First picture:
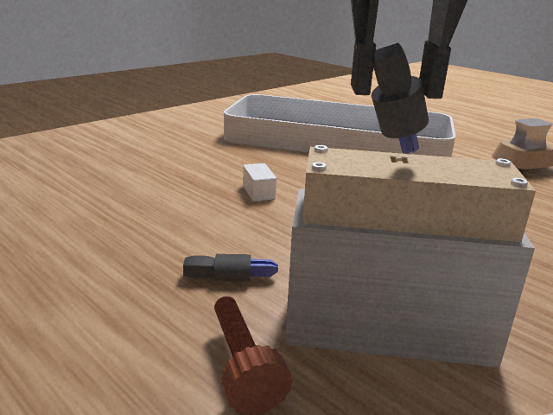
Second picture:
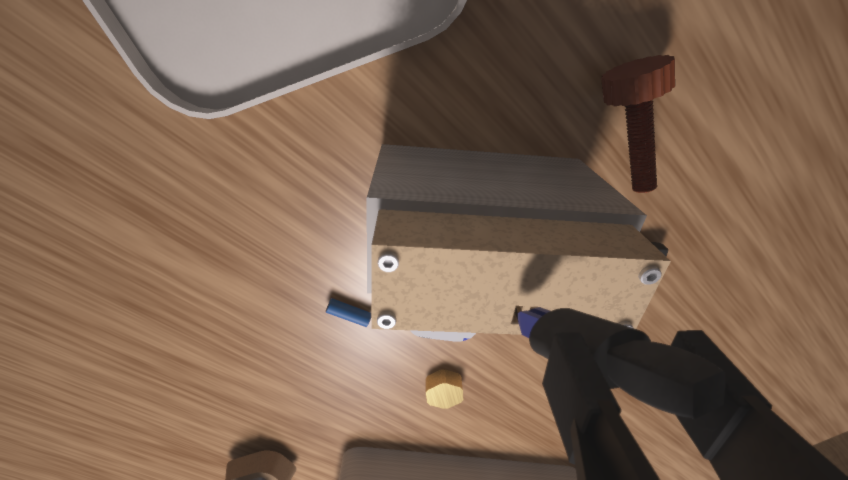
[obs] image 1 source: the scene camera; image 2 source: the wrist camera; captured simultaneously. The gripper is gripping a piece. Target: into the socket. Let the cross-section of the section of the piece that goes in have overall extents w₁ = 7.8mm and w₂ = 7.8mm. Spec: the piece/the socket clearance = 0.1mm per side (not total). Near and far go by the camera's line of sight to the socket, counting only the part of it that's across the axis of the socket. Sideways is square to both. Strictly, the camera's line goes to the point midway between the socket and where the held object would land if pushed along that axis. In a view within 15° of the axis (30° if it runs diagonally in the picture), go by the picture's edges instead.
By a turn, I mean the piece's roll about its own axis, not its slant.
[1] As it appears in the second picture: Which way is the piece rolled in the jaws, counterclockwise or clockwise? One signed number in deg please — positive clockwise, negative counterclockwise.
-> -5

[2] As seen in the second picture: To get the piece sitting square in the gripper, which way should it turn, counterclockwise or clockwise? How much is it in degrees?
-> 5° clockwise
